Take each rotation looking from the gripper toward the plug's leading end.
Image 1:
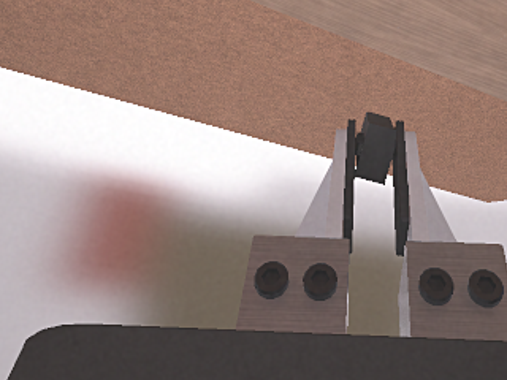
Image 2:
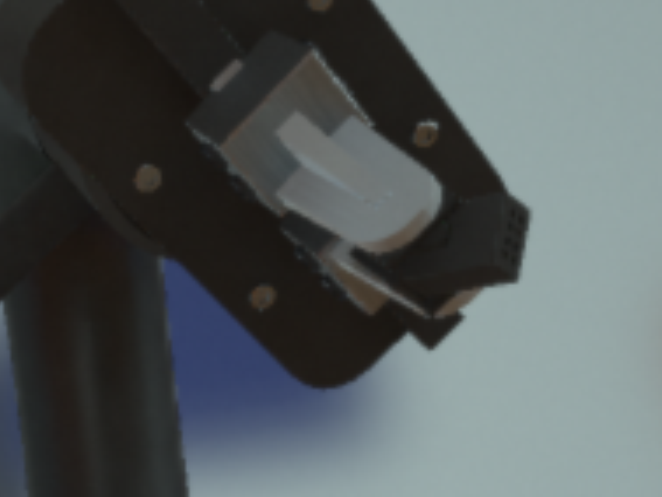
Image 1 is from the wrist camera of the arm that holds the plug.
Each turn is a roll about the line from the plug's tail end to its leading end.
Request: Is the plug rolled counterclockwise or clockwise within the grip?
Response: Clockwise

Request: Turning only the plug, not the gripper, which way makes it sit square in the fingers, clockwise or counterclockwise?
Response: Counterclockwise
